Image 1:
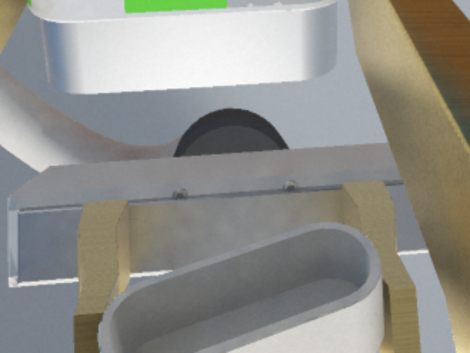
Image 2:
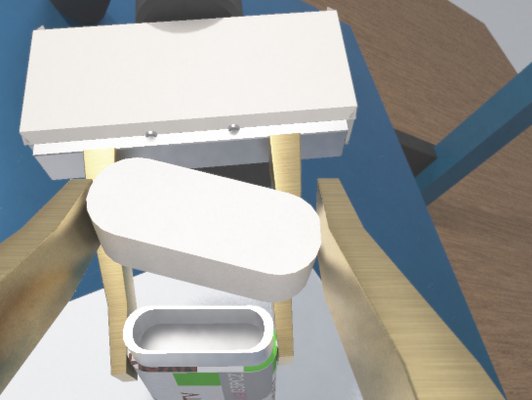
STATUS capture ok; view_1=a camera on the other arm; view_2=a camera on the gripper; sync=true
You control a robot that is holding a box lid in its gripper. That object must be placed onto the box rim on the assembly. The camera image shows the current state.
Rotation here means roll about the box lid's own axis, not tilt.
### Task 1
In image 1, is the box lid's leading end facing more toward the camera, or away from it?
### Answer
toward
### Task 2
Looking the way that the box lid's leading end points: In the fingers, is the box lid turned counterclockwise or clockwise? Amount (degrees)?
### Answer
clockwise, 14°
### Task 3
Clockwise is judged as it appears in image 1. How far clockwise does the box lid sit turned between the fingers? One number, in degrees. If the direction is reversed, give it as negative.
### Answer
-14
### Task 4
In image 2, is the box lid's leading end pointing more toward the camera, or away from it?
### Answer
away
